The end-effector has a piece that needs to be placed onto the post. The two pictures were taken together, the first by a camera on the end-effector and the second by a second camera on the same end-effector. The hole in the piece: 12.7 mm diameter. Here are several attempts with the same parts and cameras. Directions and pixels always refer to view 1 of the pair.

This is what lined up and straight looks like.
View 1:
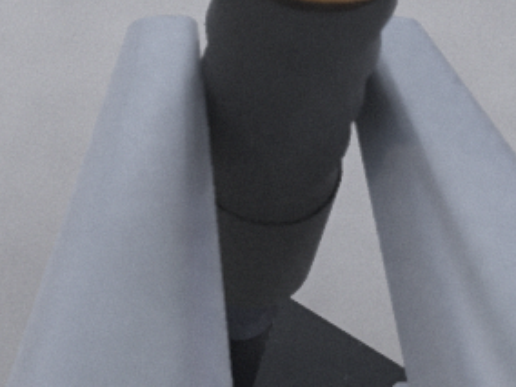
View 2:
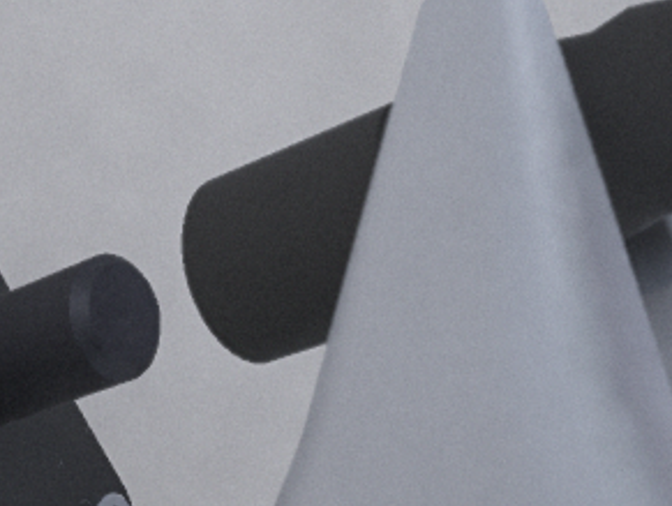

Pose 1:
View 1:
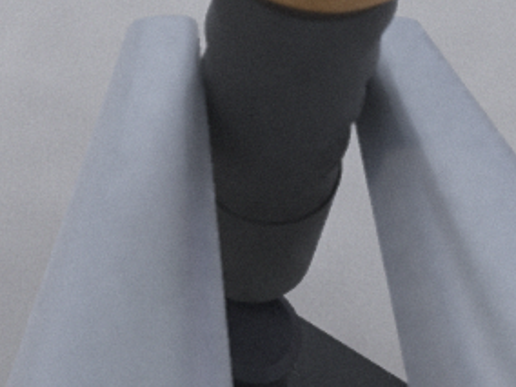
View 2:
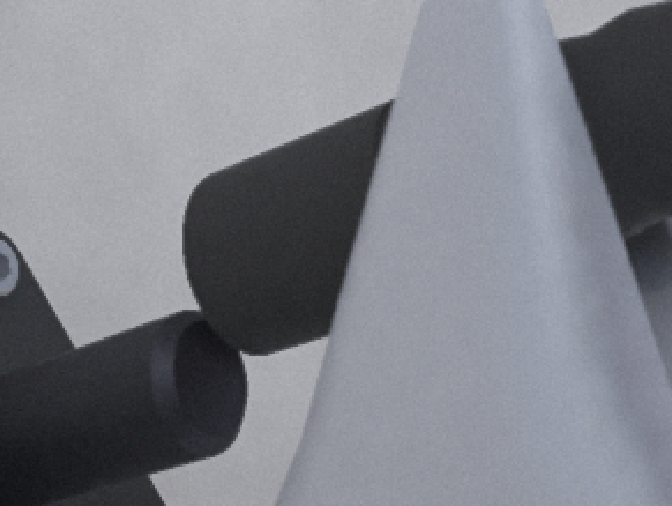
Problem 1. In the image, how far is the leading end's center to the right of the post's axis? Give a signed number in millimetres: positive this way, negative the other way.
-3.3
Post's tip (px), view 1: [252, 326]
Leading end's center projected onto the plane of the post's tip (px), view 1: [244, 244]

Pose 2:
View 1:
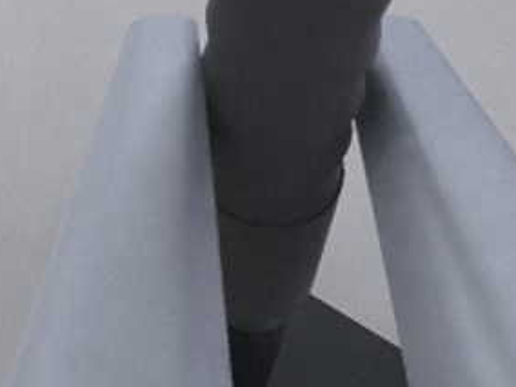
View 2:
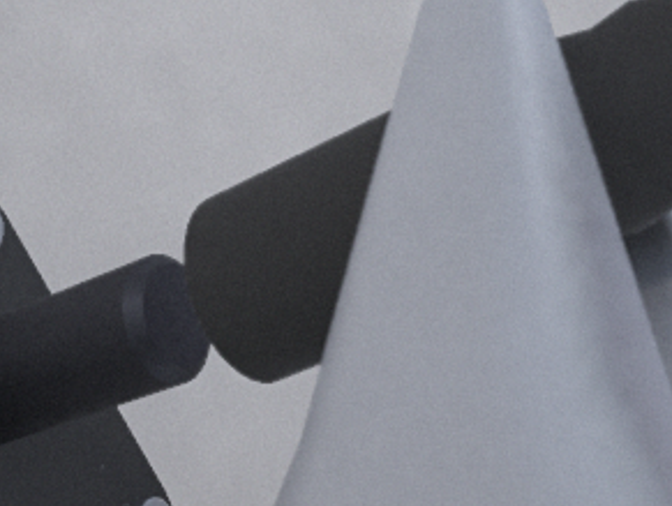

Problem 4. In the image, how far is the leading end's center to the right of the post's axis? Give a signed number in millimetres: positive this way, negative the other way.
-1.2
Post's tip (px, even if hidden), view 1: [251, 281]
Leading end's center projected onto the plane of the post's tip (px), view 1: [239, 288]

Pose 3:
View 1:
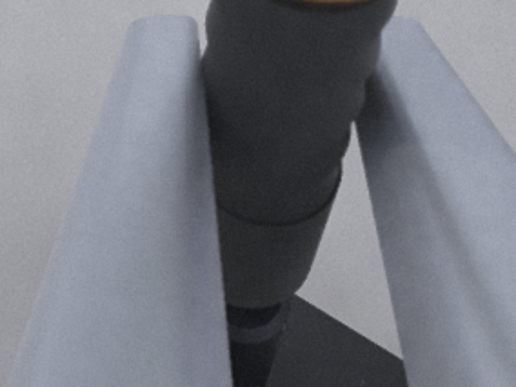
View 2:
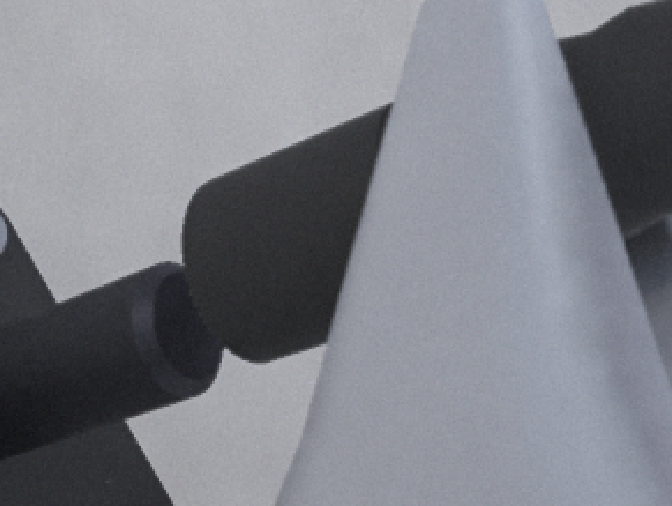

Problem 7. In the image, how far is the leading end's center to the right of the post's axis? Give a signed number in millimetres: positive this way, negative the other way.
-1.2
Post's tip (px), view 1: [244, 290]
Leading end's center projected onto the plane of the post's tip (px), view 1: [240, 262]
